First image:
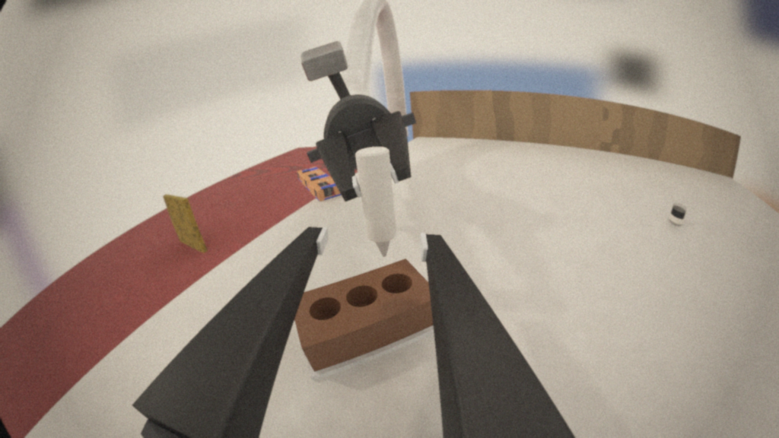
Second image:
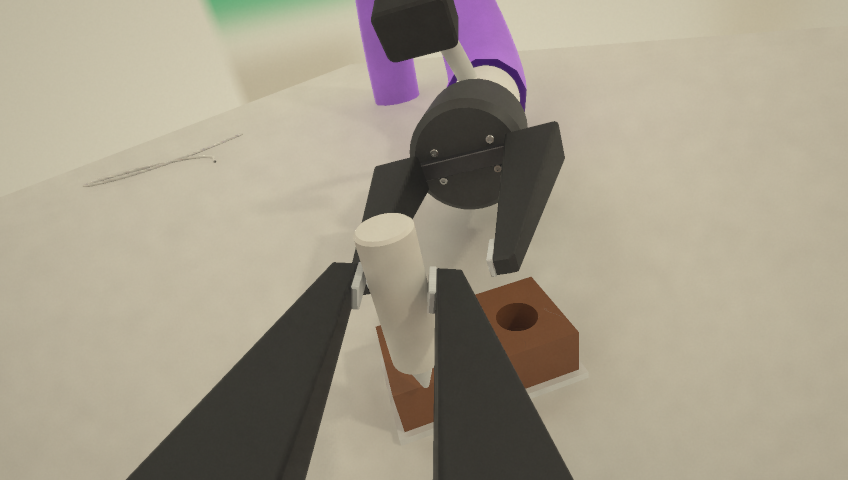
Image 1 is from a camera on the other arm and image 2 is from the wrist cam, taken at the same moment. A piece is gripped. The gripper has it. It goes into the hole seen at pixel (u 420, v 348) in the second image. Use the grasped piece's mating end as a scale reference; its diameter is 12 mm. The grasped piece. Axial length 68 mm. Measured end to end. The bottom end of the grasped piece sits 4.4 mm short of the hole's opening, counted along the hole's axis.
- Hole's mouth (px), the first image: (396, 283)
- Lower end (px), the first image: (384, 255)
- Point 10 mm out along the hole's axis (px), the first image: (395, 269)
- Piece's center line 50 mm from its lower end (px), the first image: (375, 181)
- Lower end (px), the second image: (426, 385)
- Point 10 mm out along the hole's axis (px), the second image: (415, 330)
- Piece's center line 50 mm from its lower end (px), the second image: (396, 275)
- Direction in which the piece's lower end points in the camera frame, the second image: [0.18, 0.84, 0.51]
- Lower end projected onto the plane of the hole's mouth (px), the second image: (428, 393)
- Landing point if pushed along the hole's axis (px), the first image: (385, 261)
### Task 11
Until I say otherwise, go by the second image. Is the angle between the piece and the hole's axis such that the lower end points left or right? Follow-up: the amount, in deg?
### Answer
0°
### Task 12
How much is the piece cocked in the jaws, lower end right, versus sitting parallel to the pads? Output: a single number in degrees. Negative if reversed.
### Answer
14
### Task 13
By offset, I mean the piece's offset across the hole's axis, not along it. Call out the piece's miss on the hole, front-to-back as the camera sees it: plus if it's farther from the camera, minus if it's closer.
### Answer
-23 mm
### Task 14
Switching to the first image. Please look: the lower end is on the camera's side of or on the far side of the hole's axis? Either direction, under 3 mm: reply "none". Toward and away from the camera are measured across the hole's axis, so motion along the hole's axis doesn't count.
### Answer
Far side
